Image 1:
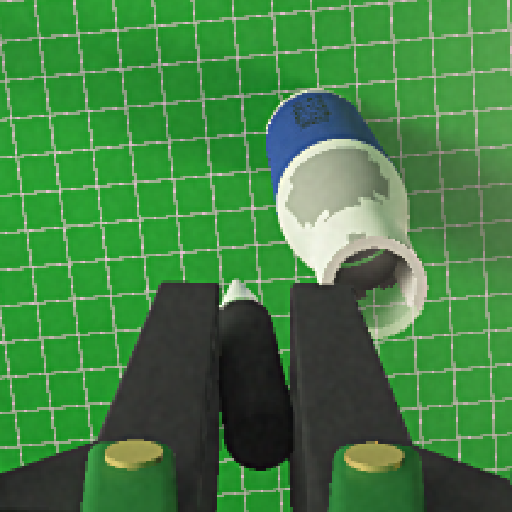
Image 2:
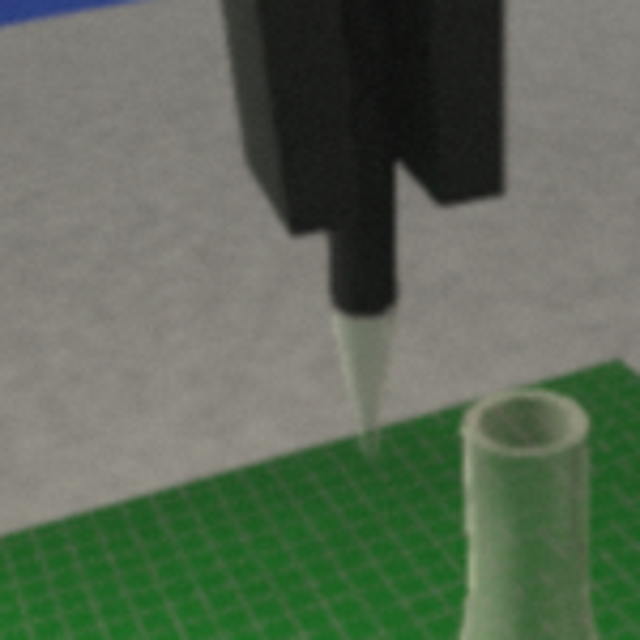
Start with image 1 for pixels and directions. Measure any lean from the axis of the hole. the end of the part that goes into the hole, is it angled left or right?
left

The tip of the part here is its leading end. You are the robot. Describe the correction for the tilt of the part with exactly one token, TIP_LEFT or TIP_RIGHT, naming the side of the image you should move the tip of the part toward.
TIP_RIGHT

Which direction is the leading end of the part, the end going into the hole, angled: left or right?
left

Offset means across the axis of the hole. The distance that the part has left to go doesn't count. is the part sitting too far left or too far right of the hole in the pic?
too far left

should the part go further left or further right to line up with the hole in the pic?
further right

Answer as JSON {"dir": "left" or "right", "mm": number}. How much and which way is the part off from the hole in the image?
{"dir": "left", "mm": 20.0}

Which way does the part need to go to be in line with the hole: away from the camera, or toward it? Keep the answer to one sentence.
It needs to go away from the camera.

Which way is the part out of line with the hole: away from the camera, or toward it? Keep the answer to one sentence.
It is out of line toward the camera.
